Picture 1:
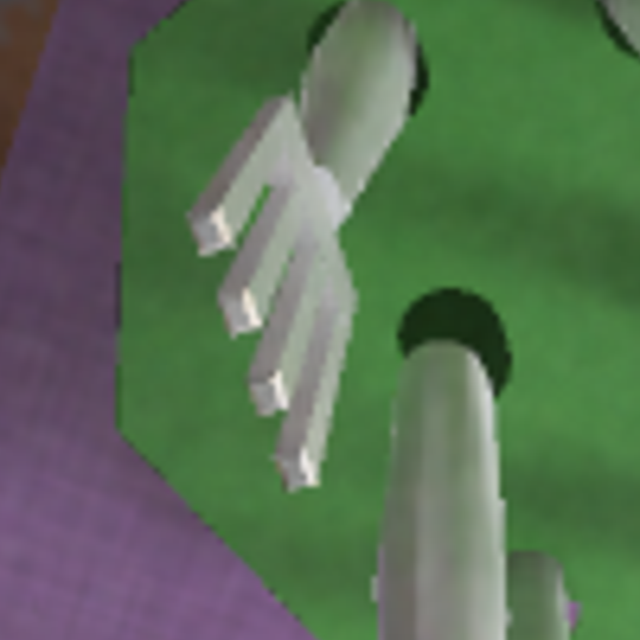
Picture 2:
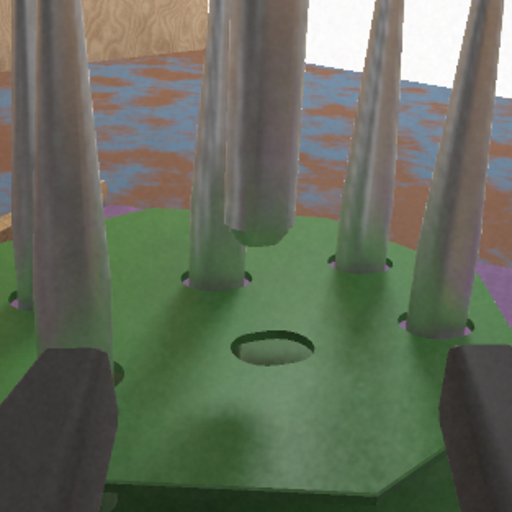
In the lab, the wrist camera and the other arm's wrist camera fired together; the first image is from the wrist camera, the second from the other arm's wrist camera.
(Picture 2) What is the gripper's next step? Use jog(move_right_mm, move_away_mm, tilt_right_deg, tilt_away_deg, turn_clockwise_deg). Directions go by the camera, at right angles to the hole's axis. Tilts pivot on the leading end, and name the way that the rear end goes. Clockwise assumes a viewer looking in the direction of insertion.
jog(4.2, 1.3, 1, 0, 1)
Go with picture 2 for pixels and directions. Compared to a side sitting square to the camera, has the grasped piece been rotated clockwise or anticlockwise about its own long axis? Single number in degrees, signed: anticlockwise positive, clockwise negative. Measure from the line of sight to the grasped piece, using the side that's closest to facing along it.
+23.4
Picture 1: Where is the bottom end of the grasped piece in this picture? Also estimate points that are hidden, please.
[446, 385]
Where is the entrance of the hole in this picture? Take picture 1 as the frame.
[454, 351]
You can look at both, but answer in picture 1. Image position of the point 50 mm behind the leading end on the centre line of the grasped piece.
[442, 578]
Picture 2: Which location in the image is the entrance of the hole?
[272, 347]
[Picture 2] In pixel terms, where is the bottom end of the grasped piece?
[258, 240]
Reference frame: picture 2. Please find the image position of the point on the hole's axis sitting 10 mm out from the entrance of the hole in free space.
[275, 305]
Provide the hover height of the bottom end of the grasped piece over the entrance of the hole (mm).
24.7 mm
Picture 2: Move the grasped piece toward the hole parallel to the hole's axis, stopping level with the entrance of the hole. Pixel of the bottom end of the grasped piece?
[252, 349]
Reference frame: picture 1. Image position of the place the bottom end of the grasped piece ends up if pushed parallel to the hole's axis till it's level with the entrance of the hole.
[448, 321]
